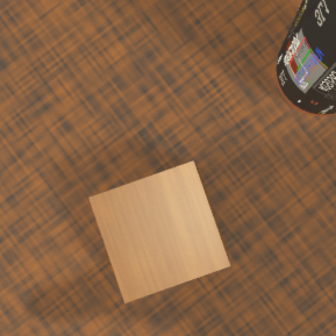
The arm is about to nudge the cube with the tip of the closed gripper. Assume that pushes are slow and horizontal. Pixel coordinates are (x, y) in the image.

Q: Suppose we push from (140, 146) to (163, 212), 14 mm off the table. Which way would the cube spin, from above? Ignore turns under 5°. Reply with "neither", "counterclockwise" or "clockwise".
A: neither
